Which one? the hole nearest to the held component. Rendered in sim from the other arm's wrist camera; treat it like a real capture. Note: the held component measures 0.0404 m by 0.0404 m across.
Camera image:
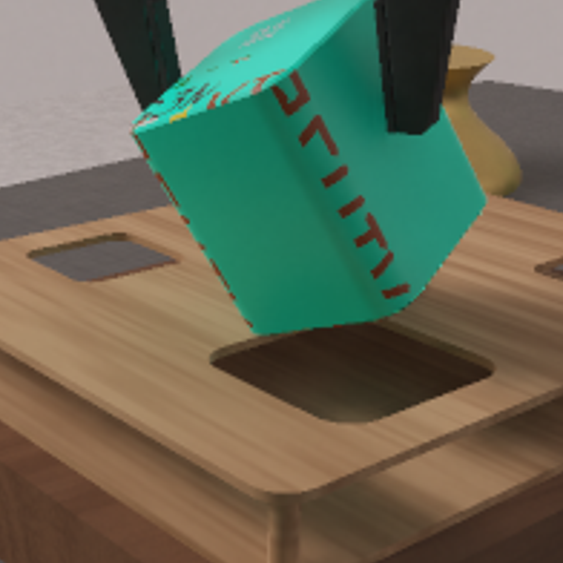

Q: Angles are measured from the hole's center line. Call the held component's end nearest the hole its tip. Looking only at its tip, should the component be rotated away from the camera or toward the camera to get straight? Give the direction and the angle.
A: Toward the camera, 7°

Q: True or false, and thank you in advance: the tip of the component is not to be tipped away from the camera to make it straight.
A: True

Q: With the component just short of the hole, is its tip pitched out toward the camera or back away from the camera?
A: Back away from the camera

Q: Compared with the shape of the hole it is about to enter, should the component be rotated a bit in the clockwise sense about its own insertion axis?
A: Yes

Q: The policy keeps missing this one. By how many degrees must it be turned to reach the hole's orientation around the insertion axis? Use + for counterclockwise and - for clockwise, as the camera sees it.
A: -13°

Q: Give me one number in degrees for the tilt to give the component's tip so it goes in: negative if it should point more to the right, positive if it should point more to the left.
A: +28°

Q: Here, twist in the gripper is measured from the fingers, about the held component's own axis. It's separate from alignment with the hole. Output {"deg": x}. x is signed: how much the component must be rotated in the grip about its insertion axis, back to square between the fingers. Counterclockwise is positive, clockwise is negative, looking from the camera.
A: {"deg": 3}

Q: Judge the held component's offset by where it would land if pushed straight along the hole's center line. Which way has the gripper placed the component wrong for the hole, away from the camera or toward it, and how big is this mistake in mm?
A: Away from the camera, 18 mm.

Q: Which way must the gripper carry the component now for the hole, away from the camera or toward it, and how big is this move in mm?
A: Toward the camera, 18 mm.

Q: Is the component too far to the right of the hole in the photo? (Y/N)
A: Y
